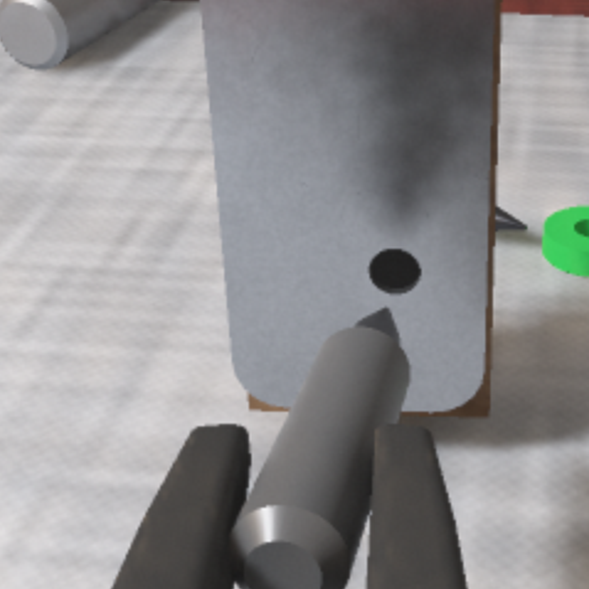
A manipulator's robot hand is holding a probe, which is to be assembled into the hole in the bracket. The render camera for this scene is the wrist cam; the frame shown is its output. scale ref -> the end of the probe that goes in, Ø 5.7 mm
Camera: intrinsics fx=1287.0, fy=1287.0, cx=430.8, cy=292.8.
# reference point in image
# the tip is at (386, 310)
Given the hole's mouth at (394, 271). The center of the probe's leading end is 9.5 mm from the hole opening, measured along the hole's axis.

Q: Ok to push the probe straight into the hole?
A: Not yet. Swing the probe's tail end 5 degrees right and 7 degrees to the far side, pivoting on its tip. Then guide it straight in.
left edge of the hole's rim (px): (368, 267)
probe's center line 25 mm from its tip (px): (349, 405)
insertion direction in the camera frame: [0.05, -0.49, 0.87]
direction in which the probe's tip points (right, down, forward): [0.12, -0.37, 0.92]
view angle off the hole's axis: 29 degrees
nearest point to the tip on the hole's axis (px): (388, 310)
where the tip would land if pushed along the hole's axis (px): (392, 271)
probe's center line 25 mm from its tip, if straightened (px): (366, 434)
